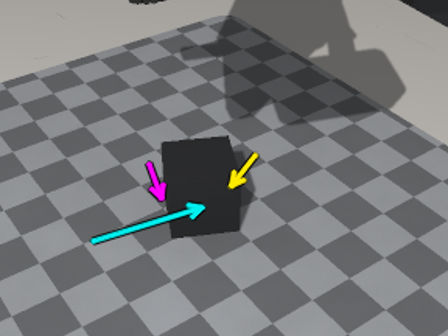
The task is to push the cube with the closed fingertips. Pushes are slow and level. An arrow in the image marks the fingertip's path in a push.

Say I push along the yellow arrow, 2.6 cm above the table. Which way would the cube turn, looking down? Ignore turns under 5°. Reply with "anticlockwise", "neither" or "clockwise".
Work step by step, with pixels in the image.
The push goes from [255, 155] to [231, 186].
In the image, it goes mostly down.
The center of mass is at [200, 186]. Projected to the push's height, it's at [200, 173].
The push's line passes right of the center of mass.
Pushing down, right of the center of mass, turns it clockwise.
Answer: clockwise
